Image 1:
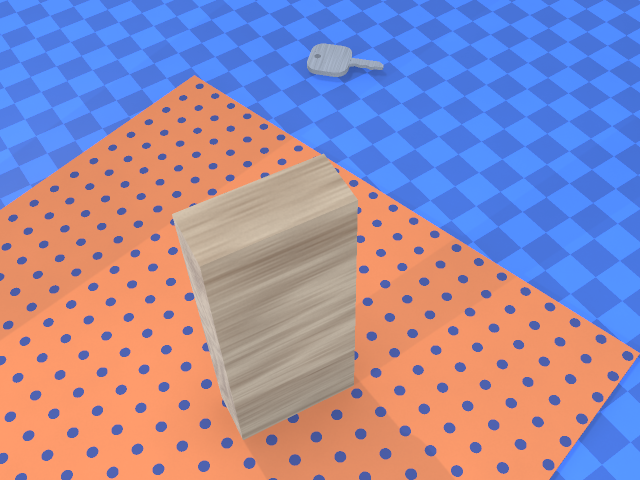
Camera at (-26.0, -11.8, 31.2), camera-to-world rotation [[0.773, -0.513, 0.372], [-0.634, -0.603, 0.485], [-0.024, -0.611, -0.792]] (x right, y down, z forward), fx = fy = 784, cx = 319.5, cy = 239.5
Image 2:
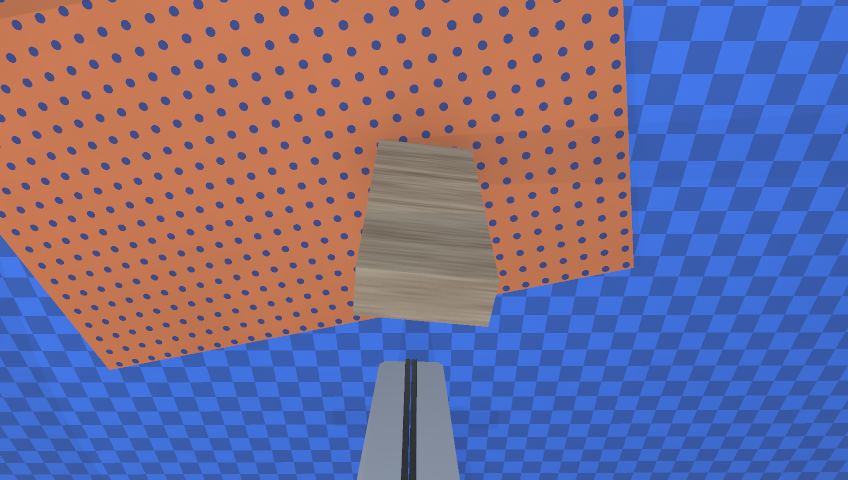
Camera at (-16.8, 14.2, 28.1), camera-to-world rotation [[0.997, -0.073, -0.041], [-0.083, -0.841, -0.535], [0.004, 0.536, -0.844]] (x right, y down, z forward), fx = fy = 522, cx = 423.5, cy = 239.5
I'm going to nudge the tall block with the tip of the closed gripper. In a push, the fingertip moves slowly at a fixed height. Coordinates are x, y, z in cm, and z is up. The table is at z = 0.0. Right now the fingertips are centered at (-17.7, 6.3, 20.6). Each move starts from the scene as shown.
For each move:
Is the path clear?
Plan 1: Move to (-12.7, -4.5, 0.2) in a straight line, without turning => No
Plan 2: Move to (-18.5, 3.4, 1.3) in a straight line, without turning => No
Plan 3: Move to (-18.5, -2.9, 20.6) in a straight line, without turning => Yes
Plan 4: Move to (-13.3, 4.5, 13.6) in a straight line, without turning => Yes
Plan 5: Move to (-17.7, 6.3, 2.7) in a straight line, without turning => Yes
